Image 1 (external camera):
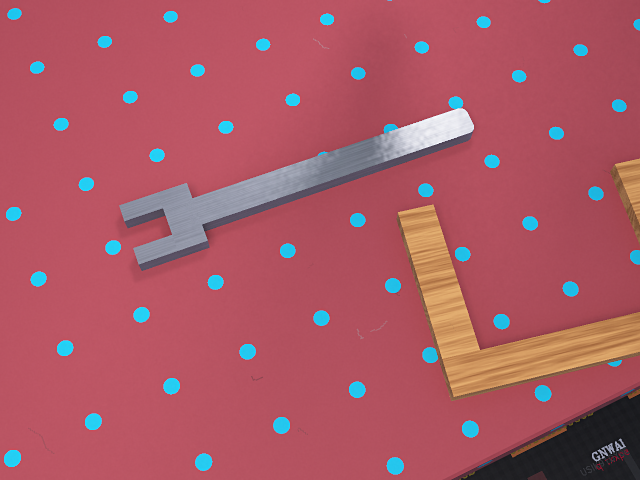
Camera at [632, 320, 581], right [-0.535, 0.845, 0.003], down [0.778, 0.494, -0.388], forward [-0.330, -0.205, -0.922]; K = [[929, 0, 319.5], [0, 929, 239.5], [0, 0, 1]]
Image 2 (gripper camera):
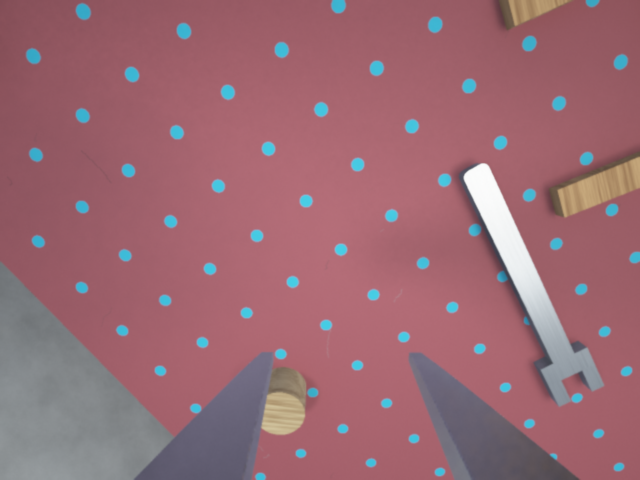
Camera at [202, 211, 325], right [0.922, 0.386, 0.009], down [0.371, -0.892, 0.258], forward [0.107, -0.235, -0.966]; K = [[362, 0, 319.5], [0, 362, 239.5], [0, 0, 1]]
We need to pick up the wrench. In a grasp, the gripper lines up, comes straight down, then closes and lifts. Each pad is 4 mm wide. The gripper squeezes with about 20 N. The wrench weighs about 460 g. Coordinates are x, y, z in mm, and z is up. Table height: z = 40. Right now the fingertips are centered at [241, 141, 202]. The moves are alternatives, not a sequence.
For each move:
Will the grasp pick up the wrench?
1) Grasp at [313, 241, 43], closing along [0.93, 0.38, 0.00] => No
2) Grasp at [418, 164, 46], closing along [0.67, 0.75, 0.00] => Yes
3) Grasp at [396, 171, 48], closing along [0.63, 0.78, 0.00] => Yes
